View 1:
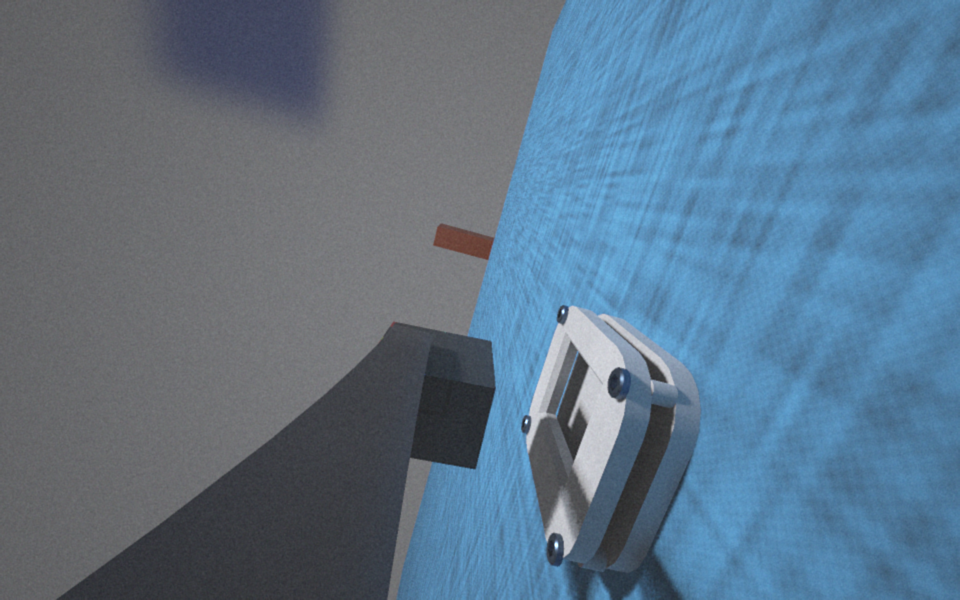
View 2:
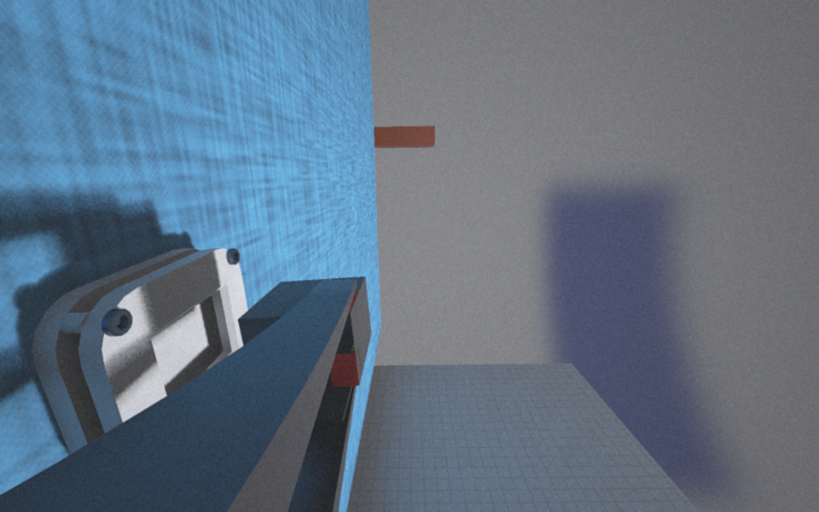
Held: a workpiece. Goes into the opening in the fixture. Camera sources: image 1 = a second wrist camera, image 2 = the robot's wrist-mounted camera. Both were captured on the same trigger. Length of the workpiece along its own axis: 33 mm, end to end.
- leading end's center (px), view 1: [484, 398]
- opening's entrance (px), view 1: [564, 401]
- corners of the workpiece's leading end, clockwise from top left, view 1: [491, 340], [495, 388], [475, 469], [476, 405]
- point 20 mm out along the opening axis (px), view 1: [500, 385]
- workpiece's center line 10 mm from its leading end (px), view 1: [452, 392]
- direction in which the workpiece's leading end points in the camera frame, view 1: [0.98, 0.20, 0.06]
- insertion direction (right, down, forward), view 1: [0.97, 0.25, 0.07]
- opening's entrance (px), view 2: [204, 345]
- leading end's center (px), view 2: [268, 330]
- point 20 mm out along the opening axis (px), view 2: [260, 345]
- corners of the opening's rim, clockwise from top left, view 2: [157, 338], [224, 289], [236, 351], [178, 416]
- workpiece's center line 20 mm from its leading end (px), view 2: [325, 327]
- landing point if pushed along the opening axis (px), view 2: [202, 331]
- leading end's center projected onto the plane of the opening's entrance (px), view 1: [558, 416]
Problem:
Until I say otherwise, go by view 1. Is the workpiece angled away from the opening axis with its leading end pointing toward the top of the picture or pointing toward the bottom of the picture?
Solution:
up
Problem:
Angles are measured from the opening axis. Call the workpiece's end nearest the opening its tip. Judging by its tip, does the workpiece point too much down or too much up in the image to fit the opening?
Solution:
up
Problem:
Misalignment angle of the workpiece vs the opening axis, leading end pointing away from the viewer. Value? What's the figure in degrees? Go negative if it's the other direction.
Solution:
-1
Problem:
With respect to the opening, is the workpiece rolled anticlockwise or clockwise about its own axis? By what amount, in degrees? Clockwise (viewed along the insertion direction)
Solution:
2 degrees clockwise
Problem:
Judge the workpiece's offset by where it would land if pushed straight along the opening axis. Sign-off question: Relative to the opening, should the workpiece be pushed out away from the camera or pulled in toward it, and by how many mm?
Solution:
In toward the camera, 2.9 mm
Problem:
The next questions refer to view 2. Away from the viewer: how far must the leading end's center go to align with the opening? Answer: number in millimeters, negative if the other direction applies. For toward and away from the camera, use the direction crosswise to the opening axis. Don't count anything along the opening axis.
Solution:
2.3
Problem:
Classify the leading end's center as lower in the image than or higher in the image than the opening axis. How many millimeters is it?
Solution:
5.0 mm higher
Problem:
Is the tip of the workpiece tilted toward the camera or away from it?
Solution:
away
